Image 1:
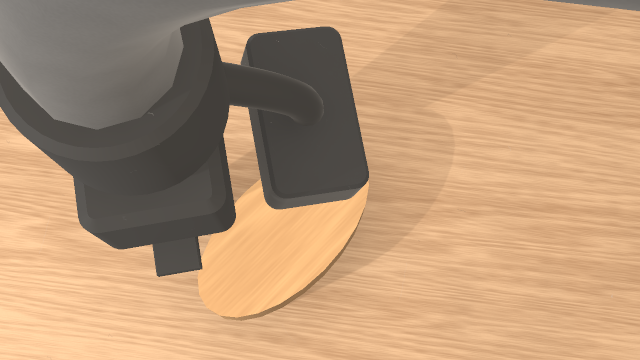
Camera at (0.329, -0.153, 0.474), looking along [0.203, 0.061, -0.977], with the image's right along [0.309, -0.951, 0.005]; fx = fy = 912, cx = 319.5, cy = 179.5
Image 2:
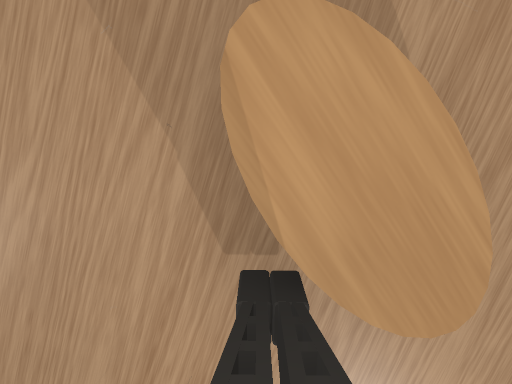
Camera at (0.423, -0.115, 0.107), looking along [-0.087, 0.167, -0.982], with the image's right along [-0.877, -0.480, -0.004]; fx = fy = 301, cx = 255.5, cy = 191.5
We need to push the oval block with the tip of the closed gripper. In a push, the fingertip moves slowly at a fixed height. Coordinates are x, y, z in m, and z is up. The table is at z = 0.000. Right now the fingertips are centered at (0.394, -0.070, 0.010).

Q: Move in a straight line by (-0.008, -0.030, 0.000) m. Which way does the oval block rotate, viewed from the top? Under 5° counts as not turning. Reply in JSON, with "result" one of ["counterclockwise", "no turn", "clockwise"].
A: {"result": "counterclockwise"}

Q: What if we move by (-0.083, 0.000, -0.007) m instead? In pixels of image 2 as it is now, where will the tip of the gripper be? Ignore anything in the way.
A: (451, 372)

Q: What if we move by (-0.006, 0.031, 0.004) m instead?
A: (242, 373)

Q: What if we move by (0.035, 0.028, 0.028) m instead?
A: (107, 368)

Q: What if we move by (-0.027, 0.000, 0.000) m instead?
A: (335, 321)
